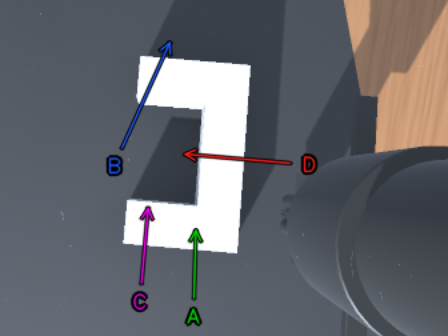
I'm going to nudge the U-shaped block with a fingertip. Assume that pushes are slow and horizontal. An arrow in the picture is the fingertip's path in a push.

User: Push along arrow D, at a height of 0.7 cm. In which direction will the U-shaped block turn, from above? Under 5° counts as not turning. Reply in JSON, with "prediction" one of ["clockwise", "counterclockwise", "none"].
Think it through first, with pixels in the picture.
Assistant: The push goes from (290, 163) to (185, 154).
In the picture, it goes mostly left.
The center of mass is at (197, 155).
The push's line passes through the center of mass.
Pushing left, through the center of mass, slides it with almost no turn.
Answer: {"prediction": "none"}
